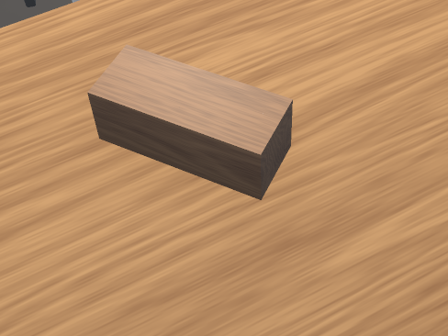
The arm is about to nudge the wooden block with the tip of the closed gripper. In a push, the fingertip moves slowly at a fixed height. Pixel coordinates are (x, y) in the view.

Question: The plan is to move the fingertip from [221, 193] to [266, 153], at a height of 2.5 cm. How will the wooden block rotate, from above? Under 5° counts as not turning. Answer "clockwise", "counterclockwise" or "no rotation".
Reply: counterclockwise
